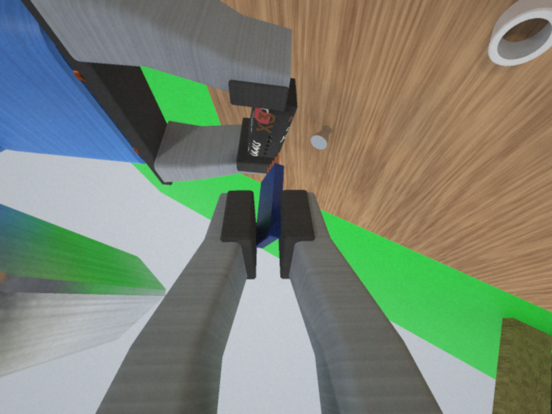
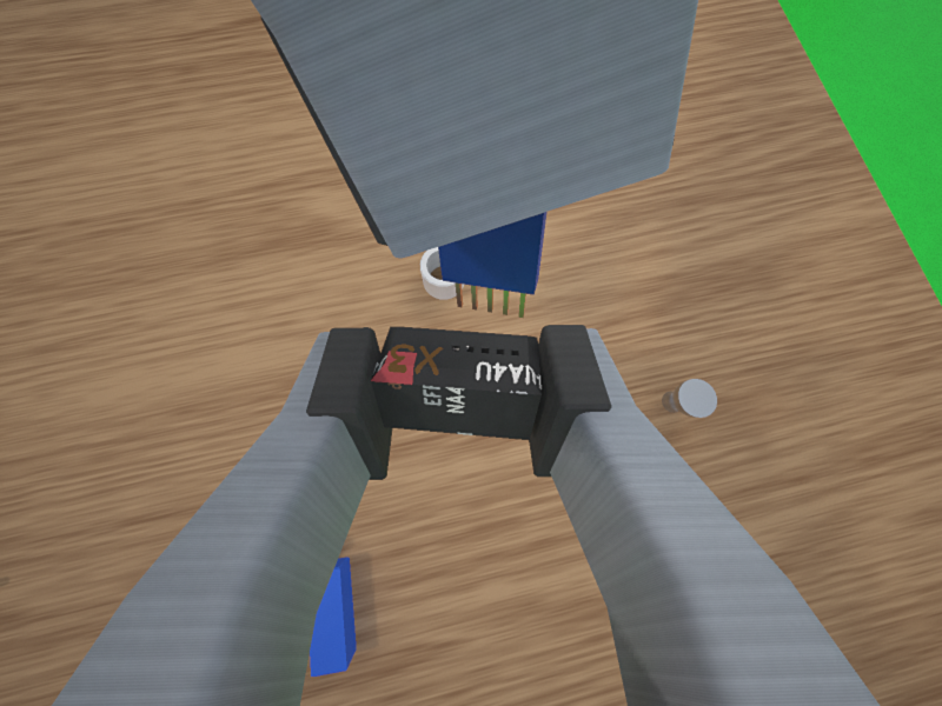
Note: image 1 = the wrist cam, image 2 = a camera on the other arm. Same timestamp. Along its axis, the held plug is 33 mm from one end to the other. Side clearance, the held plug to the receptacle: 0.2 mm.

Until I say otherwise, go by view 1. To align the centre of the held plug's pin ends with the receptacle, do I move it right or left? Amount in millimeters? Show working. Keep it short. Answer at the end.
Tip at [273, 161], receptacle at [267, 145]
Gap along the axis ≈ 6.8 mm
Pushed straight in, it lands at [272, 147]
Its miss has a component of 5.2 px right
Scale that way ≈ 2.49 px/mm
Offset = 5.2 / 2.49 = 2.1 mm
Answer: Left, 2.1 mm
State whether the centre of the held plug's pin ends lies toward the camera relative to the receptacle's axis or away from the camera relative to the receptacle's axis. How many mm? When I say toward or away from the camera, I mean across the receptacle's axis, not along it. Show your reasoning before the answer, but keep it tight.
View 1: tip at [273, 161], receptacle at [267, 145]
View 2: tip at [490, 310], receptacle at [485, 350]
Let g be the gap along the axis, d the offset away from view 1's camera, and s the offset to the right in view 1
s ≈ 2.1 mm
In view 1 it looks 5.8 mm out along the axis: 0.78 g + 0.63 d - 0.01 s = 5.8
In view 2 it looks 0.4 mm across the axis (right is positive): 0.98 d - 0.21 s = 0.4
Solving: g = 6.8 mm, d = 0.9 mm
Answer: Away, 0.9 mm
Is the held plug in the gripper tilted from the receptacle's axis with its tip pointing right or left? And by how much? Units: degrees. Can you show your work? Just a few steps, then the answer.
Tip at [273, 161]
30 mm back along its center line: [266, 233]
If it were straight, that would be at [274, 235]
The difference has a component of 7.7 px left
At about 3.01 px/mm, that's 7.7 / 3.01 = 2.6 mm
Its back end leans asin(2.6 / 30) = 5° that way, so its tip points right
Answer: Right, 5 degrees
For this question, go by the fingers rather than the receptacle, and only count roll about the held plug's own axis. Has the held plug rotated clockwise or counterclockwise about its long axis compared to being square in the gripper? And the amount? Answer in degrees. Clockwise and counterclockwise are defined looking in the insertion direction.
Clockwise, 23 degrees
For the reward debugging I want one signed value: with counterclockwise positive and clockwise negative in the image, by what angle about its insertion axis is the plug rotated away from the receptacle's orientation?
-12°
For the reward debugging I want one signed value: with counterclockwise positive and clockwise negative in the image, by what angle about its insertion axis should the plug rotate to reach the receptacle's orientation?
12°
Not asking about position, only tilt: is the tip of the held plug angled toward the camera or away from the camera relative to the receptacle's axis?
Away
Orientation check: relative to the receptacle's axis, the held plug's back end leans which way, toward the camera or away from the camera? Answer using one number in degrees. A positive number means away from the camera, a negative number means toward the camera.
-5
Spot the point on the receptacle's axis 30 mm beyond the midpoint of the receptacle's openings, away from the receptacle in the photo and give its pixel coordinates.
[268, 216]
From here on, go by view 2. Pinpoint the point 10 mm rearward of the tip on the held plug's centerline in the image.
[489, 259]
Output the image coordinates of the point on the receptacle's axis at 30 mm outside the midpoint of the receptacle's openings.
[498, 160]
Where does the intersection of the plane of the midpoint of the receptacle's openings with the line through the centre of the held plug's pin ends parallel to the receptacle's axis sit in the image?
[487, 341]
